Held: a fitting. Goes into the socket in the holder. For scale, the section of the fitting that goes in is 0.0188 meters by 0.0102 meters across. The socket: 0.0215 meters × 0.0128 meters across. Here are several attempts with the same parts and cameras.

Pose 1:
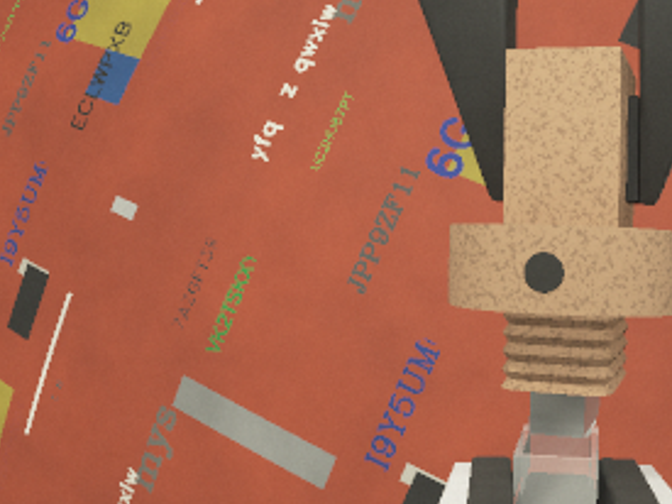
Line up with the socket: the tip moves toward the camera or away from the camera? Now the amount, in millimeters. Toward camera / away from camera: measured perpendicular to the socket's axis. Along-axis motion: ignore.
Away, 1.3 mm

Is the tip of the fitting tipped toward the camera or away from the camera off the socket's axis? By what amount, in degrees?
0°

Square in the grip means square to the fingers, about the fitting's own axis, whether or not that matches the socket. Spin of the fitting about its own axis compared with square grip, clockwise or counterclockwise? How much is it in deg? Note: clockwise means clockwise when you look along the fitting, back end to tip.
0°

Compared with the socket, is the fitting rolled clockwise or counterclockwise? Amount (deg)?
Clockwise, 9°

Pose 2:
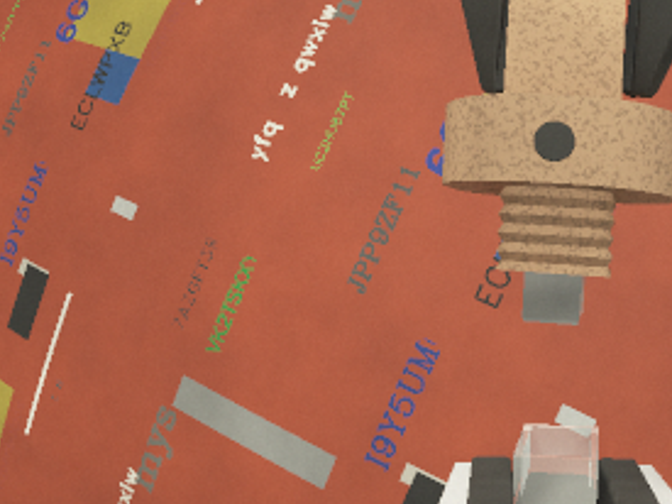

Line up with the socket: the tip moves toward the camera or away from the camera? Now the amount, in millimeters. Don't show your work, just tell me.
Away, 1.7 mm

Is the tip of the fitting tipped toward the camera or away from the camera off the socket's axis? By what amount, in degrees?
0°

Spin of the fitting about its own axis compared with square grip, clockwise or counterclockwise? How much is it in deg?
Counterclockwise, 24°

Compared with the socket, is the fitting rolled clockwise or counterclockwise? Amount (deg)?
Clockwise, 2°

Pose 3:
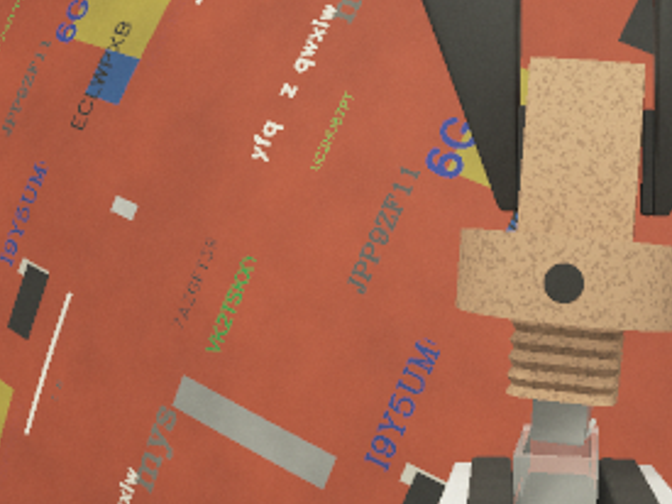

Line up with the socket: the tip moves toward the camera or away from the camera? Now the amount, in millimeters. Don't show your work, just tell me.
0.0 mm

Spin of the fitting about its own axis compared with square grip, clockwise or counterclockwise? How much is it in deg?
Clockwise, 4°

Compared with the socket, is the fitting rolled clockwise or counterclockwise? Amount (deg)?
Clockwise, 4°

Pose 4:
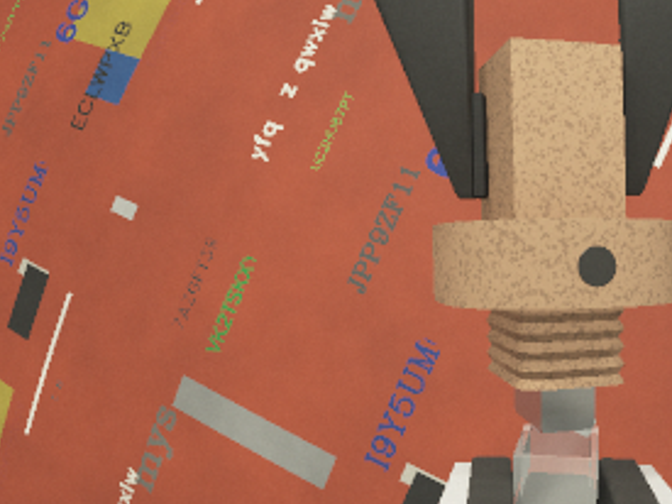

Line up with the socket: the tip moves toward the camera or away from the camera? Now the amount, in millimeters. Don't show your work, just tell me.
Away, 2.2 mm

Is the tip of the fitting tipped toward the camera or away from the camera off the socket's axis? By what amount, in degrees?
0°

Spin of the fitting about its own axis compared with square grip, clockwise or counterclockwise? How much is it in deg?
Counterclockwise, 23°

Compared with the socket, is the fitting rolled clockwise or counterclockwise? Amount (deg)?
Counterclockwise, 21°

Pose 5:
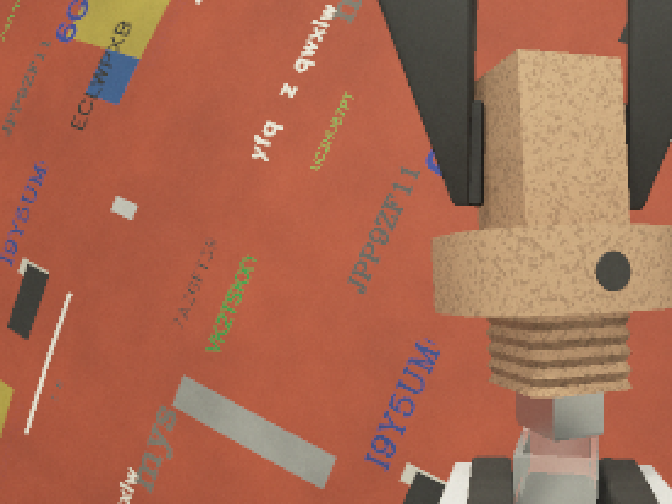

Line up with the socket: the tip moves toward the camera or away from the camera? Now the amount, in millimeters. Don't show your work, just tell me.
Away, 2.0 mm

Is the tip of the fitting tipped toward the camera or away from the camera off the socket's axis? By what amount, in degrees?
Toward, 2°

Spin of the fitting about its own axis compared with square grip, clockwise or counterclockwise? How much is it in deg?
Counterclockwise, 27°

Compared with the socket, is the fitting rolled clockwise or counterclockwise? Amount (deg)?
Counterclockwise, 27°

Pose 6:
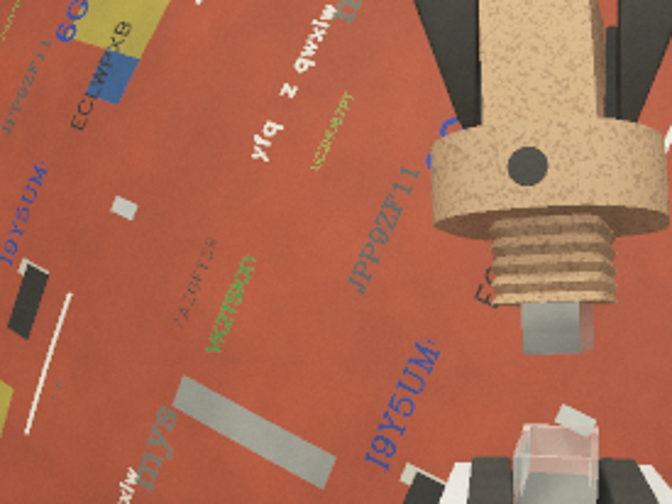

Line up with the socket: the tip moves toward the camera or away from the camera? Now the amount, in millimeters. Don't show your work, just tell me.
Away, 4.4 mm

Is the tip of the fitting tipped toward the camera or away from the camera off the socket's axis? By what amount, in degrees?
Toward, 6°

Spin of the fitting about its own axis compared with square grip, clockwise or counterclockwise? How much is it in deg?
Clockwise, 8°

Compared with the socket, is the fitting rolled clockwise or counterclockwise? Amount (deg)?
Clockwise, 8°

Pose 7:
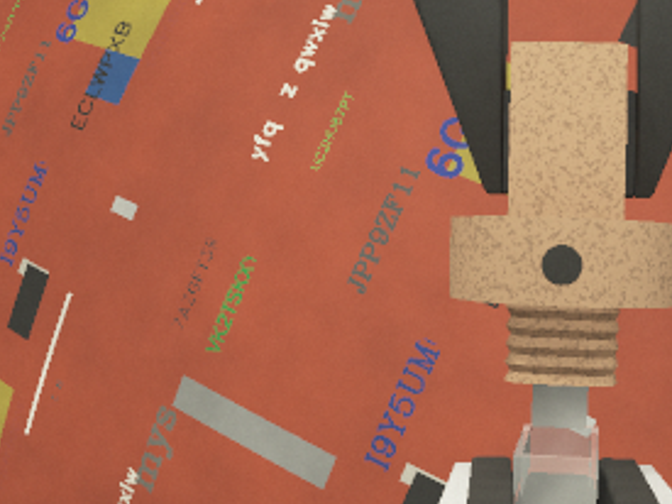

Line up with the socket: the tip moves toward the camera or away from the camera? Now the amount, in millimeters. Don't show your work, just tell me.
Away, 0.1 mm

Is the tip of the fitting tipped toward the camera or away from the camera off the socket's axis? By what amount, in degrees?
0°

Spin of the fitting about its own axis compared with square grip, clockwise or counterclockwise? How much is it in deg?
Counterclockwise, 2°

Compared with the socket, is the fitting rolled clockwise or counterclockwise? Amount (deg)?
0°

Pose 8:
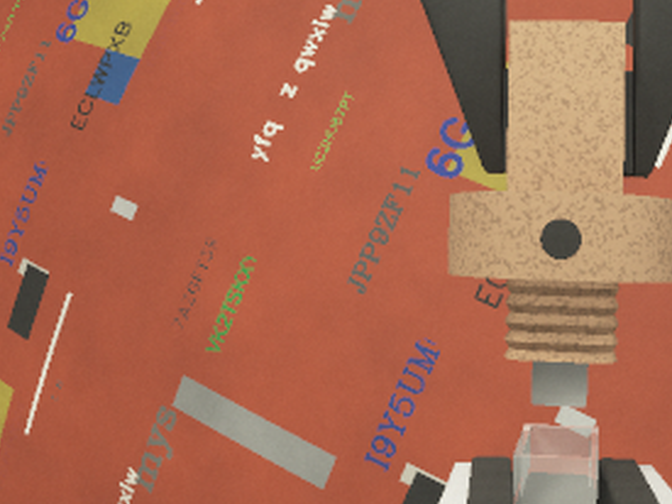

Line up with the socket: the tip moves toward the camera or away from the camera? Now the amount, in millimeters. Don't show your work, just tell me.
0.0 mm

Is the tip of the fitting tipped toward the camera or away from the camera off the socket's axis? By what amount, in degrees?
0°

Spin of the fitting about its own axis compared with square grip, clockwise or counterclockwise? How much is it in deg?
0°

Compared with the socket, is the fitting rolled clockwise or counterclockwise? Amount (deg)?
0°
